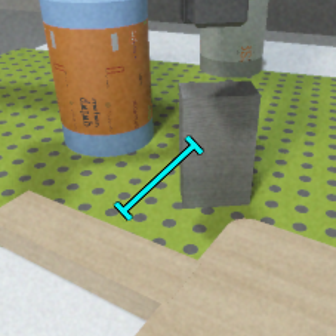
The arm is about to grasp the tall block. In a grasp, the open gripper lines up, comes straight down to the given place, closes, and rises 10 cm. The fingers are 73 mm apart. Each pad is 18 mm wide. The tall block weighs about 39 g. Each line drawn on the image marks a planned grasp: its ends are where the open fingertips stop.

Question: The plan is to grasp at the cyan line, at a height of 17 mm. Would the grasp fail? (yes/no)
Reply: yes
